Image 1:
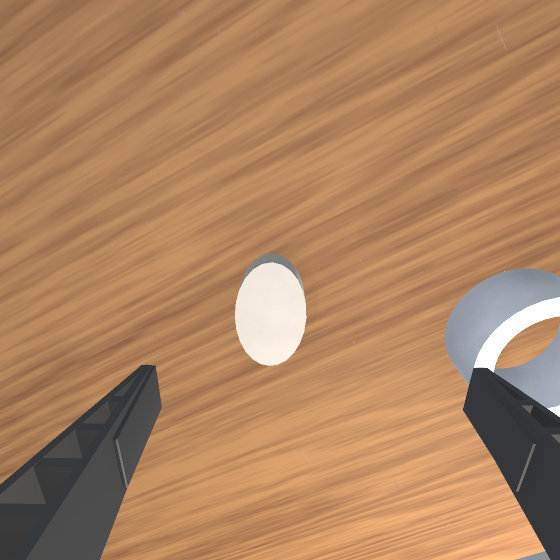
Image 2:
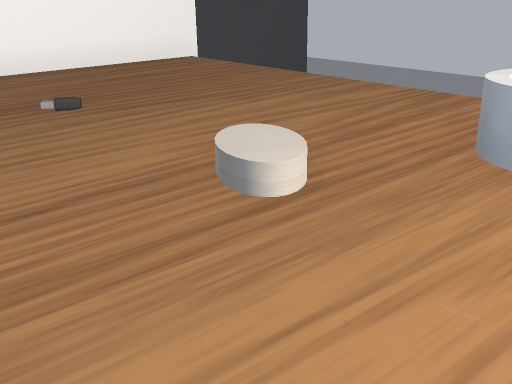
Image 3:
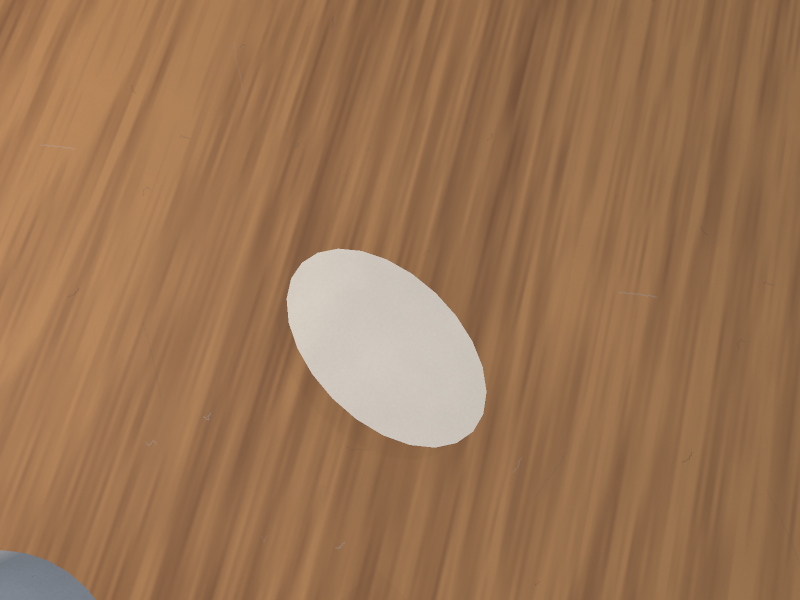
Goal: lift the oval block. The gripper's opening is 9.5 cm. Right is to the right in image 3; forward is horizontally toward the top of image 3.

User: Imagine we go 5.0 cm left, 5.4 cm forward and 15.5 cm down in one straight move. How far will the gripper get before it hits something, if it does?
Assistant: All the way
